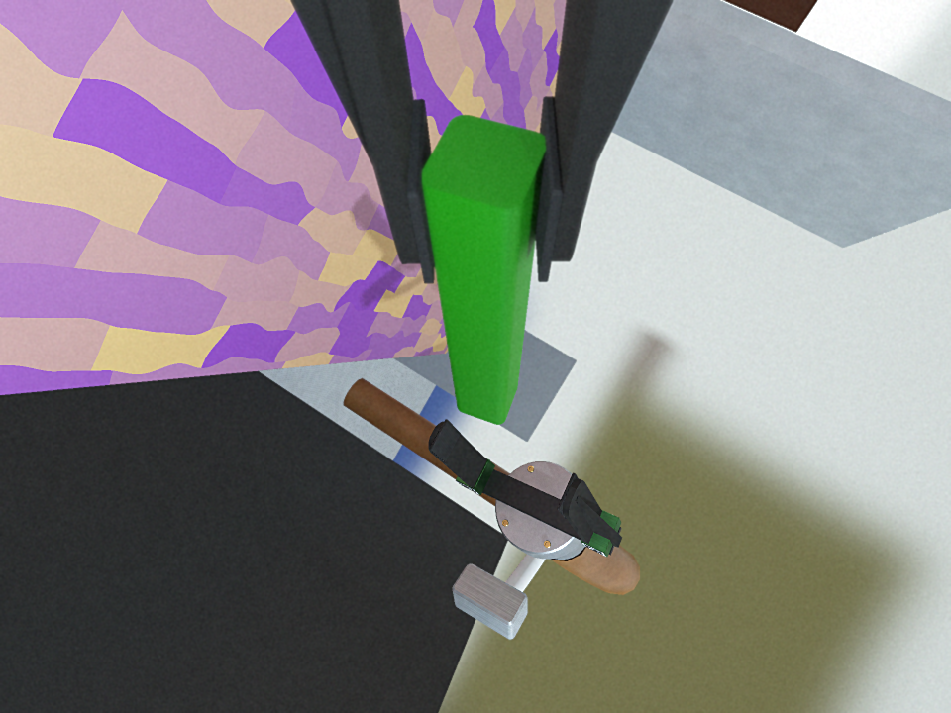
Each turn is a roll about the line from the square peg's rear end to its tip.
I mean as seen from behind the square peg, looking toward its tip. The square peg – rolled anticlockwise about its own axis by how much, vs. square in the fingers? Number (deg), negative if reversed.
-21
